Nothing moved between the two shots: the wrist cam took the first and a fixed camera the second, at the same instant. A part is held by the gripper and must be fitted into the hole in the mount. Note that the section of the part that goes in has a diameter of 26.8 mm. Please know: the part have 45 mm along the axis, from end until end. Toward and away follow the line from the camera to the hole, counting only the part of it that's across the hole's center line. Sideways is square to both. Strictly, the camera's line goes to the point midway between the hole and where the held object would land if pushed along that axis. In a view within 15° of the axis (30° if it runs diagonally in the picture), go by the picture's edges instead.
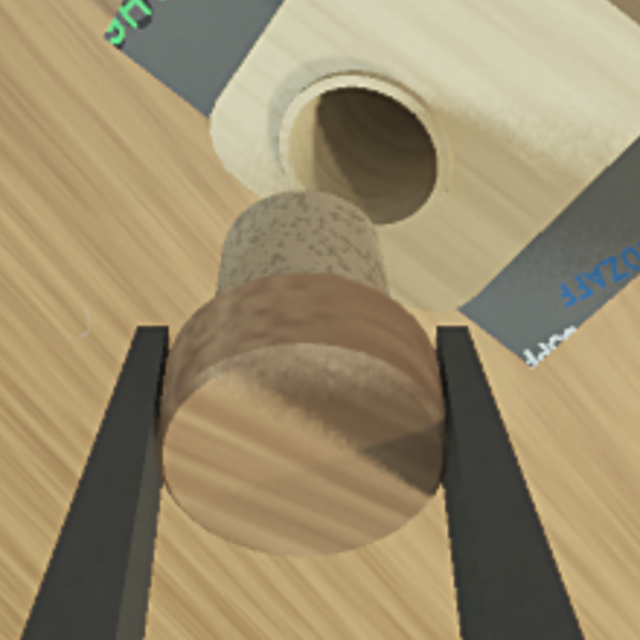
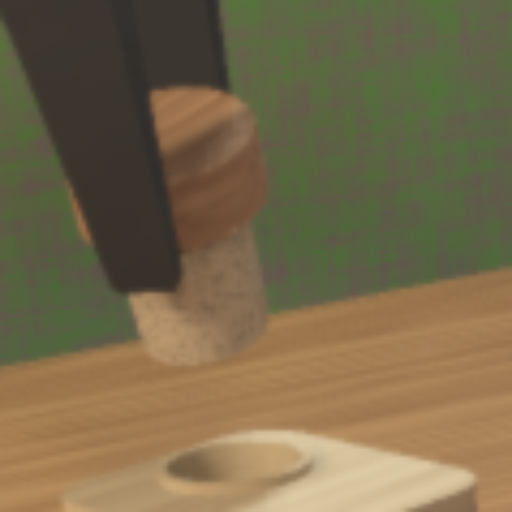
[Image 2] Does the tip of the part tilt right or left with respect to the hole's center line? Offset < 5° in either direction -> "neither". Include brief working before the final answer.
Tip at [206, 328]
30 mm back along its center line: [173, 200]
If it were straight, that would be at [193, 179]
The difference has a component of 21.2 px left
At about 5.19 px/mm, that's 21.2 / 5.19 = 4.1 mm
Its rear end leans asin(4.1 / 30) = 8° that way, so its tip points right
Final answer: right
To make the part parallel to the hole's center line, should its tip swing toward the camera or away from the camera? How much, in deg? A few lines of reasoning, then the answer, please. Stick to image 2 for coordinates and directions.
If it were straight, the part would be seen about 77° from end-on
It's seen about 58° from end-on
Its rear end leans 77 - 58 = 19° toward the camera, so its tip points away from the camera
Final answer: toward, 19°
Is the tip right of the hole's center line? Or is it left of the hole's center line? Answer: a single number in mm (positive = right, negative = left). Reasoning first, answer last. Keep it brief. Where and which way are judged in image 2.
Tip at [206, 328], hole at [234, 461]
Gap along the axis ≈ 27.2 mm
Pushed straight in, it lands at [217, 460]
Its miss has a component of 16.5 px left
Scale that way ≈ 5.06 px/mm
Offset = 16.5 / 5.06 = 3.3 mm
Final answer: -3.3
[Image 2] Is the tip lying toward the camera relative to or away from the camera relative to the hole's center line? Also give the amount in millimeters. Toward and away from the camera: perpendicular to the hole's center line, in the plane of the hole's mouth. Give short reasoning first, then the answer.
Image 2: tip at [206, 328], hole at [234, 461]
Image 1: tip at [302, 257], hole at [362, 157]
Let g be the gap along the axis, d the offset away from image 2's camera, and s the offset to the right in image 2
s ≈ -3.3 mm
In image 2 it looks 26.7 mm out along the axis: 0.96 g + 0.28 d = 26.7
In image 1 it looks 0.9 mm across the axis (right is positive): -0.69 d - 0.72 s = 0.9
Solving: g = 27.2 mm, d = 2.1 mm
Final answer: away, 2.1 mm
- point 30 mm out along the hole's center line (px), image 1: [302, 248]
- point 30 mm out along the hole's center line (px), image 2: [221, 315]
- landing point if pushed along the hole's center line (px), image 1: [356, 175]
